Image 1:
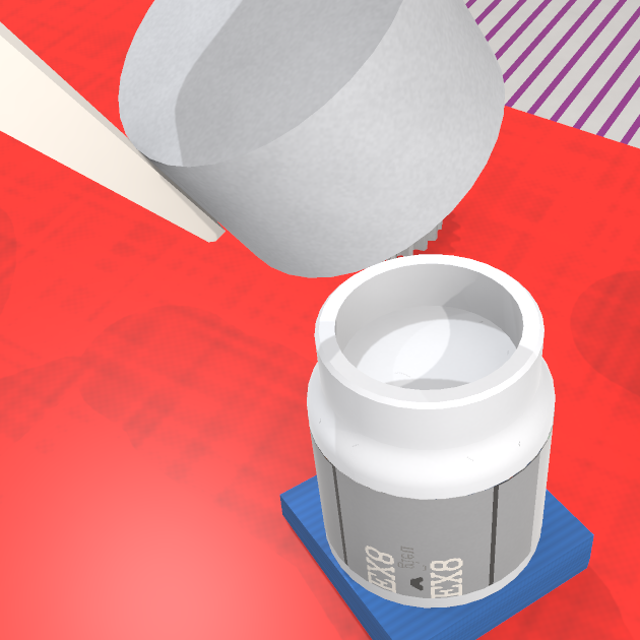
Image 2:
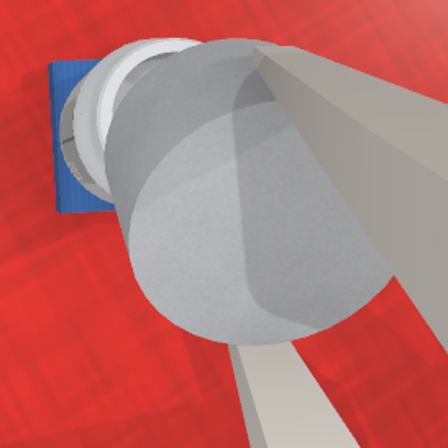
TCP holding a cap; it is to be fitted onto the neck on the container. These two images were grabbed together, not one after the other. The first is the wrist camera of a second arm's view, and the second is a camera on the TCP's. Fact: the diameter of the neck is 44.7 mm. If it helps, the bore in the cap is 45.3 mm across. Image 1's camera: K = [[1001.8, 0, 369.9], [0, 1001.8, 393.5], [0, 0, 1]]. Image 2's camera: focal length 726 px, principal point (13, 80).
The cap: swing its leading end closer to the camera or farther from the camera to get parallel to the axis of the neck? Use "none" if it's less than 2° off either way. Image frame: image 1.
closer

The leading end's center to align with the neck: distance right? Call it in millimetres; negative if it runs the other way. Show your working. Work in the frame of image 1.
Leading end at (362, 144), neck at (428, 322)
Gap along the axis ≈ 42.1 mm
Pushed straight on, it lands at (376, 334)
Its miss has a component of 52.8 px left
Scale that way ≈ 5.16 px/mm
Offset = 52.8 / 5.16 = 10.2 mm
So: +10.2

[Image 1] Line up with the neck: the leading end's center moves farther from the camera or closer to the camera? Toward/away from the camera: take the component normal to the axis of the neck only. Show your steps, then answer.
Image 1: leading end at (362, 144), neck at (428, 322)
Image 2: leading end at (222, 150), neck at (179, 118)
Let g be the gap along the axis, d the offset away from image 1's camera, and s the offset to the right in image 1
s ≈ -10.2 mm
In image 1 it looks 29.3 mm out along the axis: 0.74 g + 0.67 d + 0.02 s = 29.3
In image 2 it looks 6.4 mm out along the axis: 0.28 g - 0.66 d + 0.7 s = 6.4
Solving: g = 42.2 mm, d = -2.6 mm
So: farther
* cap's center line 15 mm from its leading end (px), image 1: (313, 84)
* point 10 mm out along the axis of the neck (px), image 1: (427, 282)
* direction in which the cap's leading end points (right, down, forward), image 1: [0.49, 0.41, 0.77]
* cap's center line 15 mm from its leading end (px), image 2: (245, 187)
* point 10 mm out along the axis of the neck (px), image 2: (189, 115)
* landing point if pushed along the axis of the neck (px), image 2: (170, 156)
